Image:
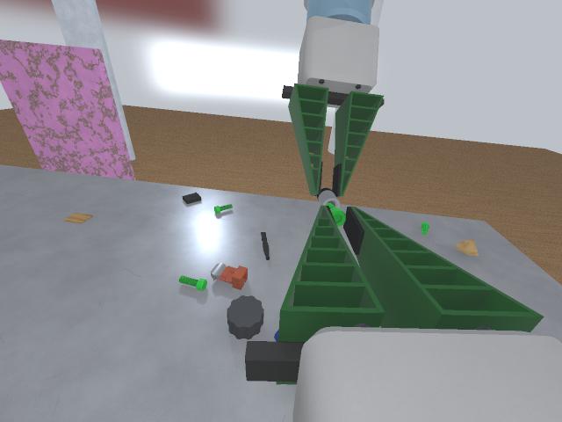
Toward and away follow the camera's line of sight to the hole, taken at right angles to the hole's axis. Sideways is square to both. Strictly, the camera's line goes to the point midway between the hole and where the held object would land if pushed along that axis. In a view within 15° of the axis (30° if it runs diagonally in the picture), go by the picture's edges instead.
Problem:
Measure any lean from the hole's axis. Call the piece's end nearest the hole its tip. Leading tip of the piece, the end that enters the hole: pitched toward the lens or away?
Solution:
Away

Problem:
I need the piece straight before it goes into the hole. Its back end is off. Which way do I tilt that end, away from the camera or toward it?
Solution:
Away from the camera.

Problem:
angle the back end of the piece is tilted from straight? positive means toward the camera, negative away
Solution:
+14°

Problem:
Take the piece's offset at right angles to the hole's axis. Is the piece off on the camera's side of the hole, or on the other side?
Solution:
the camera's side

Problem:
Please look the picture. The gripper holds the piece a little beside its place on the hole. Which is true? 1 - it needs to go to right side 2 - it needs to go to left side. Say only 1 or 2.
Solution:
1

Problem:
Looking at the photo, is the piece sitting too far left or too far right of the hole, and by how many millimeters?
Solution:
Too far left, 2.4 mm

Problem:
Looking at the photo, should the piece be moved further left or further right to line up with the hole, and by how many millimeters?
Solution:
Further right, 2.4 mm
